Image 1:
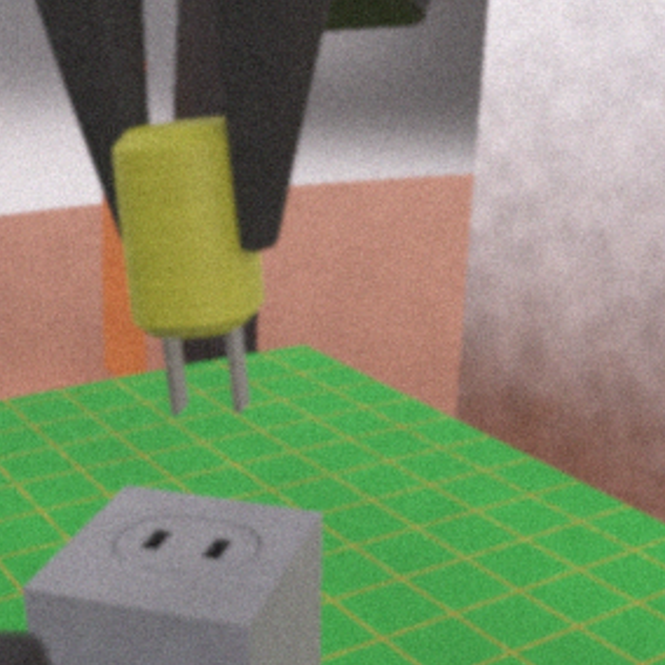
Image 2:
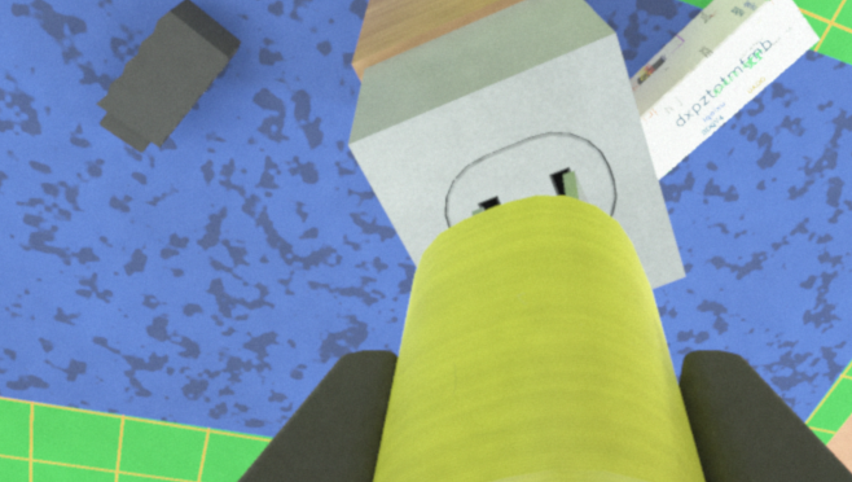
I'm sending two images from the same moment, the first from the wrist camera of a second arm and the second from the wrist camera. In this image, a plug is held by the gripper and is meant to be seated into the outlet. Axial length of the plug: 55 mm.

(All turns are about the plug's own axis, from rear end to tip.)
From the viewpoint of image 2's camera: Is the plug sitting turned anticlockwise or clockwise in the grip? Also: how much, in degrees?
anticlockwise, 24.4 degrees

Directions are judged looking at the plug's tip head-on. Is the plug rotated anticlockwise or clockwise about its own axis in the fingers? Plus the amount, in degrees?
clockwise, 24.4 degrees

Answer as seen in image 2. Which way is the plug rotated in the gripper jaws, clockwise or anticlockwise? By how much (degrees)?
anticlockwise, 24.4 degrees

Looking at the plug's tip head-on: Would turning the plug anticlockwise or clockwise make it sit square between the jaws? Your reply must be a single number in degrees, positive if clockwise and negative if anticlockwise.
-24.4
